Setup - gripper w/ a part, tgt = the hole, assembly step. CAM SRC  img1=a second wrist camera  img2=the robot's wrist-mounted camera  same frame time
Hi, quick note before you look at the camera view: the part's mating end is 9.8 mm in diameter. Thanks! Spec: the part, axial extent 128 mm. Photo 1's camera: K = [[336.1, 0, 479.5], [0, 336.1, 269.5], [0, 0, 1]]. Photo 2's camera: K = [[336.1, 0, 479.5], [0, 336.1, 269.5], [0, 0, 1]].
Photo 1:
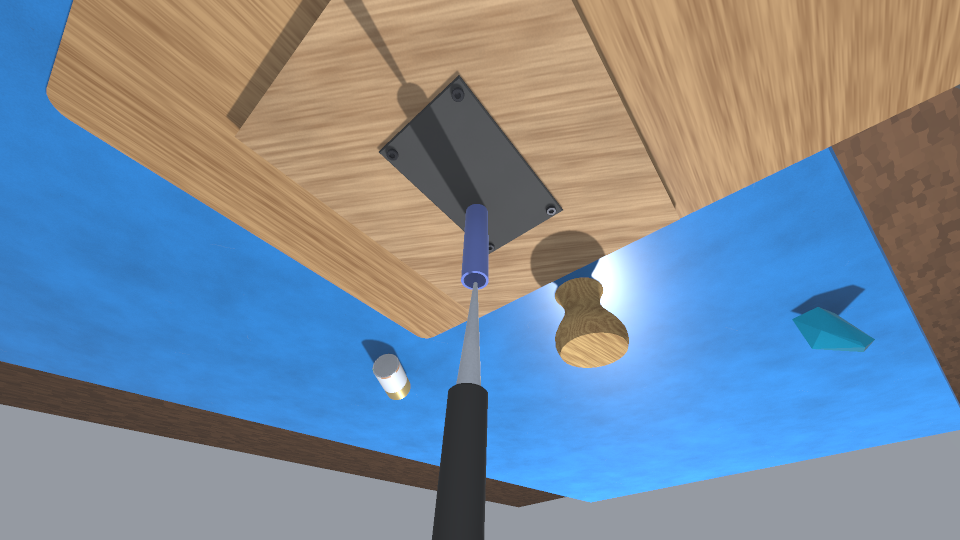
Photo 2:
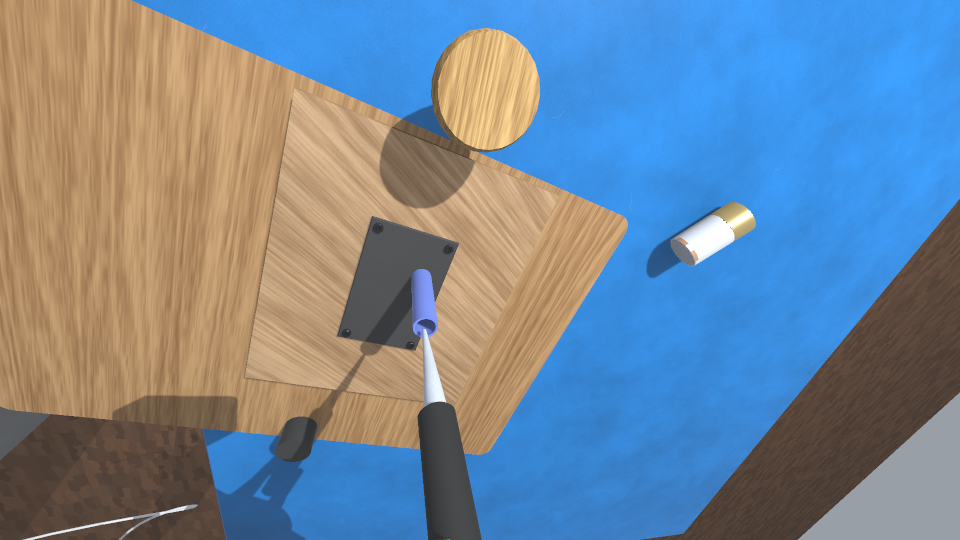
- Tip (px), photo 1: (475, 283)
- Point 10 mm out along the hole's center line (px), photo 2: (426, 339)
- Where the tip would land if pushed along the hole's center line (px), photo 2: (424, 327)
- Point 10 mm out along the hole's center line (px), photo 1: (474, 296)
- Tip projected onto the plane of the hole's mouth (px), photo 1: (475, 279)
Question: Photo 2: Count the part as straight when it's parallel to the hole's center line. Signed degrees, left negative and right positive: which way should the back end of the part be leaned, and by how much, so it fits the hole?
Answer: -2°
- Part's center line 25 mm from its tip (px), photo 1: (472, 326)
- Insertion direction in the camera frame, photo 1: [0.01, -0.71, 0.71]
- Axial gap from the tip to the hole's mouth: 2 mm
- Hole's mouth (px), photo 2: (425, 327)
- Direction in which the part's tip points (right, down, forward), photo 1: [0.04, -0.73, 0.69]
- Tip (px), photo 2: (424, 330)
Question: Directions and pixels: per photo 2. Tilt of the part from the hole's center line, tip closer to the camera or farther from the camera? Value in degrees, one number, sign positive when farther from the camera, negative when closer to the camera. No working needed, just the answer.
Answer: -1
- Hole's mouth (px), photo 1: (474, 280)
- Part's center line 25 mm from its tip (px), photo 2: (429, 363)
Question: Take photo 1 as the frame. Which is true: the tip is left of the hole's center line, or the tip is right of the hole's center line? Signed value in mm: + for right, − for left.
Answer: 0
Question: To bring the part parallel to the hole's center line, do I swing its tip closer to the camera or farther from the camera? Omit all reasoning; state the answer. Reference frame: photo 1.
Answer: Farther
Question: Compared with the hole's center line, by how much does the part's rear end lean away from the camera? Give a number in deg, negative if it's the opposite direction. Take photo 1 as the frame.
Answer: 2
